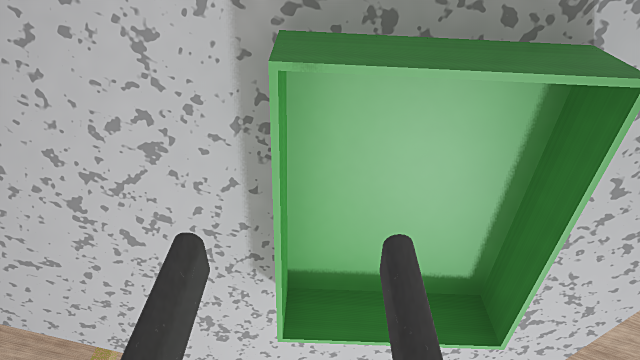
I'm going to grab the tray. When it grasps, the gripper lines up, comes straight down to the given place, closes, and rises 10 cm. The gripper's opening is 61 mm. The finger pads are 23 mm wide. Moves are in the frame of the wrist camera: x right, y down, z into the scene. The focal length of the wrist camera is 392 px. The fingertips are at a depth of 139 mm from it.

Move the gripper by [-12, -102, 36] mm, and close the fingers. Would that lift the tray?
No

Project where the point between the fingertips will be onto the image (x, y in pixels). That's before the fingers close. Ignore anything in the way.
[273, 10]

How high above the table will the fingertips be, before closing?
30 mm

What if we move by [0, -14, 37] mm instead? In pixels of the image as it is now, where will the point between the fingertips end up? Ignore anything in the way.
[299, 206]

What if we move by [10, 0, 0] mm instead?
[321, 253]

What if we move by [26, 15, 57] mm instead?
[353, 262]

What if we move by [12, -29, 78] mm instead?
[324, 173]

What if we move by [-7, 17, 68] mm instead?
[288, 260]

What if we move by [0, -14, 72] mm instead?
[303, 201]
